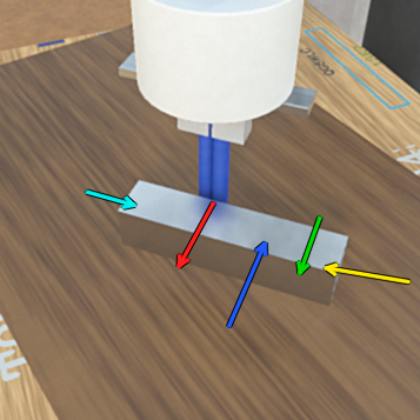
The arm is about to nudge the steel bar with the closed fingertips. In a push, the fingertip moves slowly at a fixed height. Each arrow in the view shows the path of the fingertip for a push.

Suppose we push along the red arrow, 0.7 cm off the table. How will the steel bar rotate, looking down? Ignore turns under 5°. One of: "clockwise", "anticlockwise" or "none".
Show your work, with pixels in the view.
The push goes from (213, 203) to (179, 265).
In the view, it goes mostly down.
The center of mass is at (229, 240). Projected to the push's height, it's at (229, 248).
The push's line passes left of the center of mass.
Pushing down, left of the center of mass, turns it counterclockwise.
Answer: anticlockwise
